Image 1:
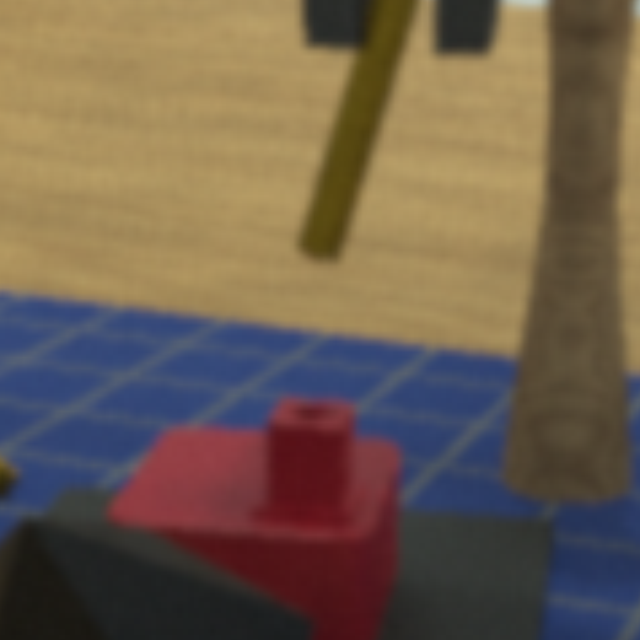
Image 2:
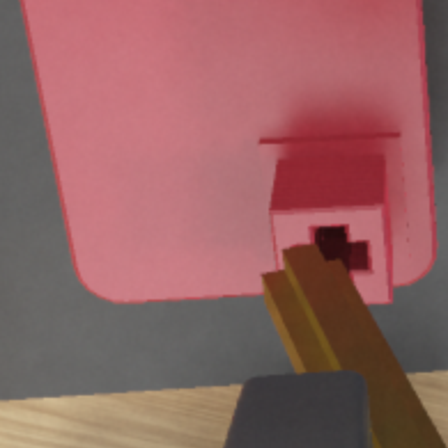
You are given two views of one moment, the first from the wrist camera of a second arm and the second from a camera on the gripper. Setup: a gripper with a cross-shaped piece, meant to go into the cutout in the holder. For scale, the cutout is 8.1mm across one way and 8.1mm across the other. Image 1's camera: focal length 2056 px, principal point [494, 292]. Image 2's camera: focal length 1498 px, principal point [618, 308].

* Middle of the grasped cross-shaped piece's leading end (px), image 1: [317, 255]
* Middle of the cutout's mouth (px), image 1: [311, 411]
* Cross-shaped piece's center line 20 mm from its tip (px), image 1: [351, 145]
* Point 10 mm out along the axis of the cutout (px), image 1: [312, 354]
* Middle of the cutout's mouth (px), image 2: [332, 259]
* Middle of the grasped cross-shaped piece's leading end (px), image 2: [301, 279]
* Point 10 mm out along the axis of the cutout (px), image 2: [329, 302]
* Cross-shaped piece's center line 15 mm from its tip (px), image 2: [339, 353]
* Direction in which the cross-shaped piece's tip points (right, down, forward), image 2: [-0.39, -0.45, 0.80]
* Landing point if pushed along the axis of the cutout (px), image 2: [313, 175]
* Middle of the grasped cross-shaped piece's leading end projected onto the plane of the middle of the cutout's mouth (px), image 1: [315, 391]

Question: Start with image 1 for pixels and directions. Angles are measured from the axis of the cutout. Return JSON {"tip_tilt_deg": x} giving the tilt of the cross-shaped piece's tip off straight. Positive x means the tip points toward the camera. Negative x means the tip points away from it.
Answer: {"tip_tilt_deg": -2}

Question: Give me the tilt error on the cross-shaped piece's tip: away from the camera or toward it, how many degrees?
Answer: Away from the camera, 2°

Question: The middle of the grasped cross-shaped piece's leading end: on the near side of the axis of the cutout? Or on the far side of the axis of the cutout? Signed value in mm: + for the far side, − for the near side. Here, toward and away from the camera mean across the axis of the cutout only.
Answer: 10.6

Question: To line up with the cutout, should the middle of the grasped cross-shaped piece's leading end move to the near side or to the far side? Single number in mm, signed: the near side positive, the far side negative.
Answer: 10.6

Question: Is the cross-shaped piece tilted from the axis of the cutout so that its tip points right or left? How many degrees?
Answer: 15° left

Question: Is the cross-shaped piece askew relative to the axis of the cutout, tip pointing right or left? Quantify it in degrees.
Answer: 15° left

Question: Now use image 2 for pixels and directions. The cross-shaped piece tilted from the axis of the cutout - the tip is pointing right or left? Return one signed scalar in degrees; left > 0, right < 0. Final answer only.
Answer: 15

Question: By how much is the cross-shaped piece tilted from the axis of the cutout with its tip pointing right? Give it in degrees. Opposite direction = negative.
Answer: -15

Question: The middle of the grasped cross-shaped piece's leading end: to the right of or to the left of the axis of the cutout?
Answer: Left

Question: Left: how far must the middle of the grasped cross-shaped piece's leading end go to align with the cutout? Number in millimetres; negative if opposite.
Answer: -2.9
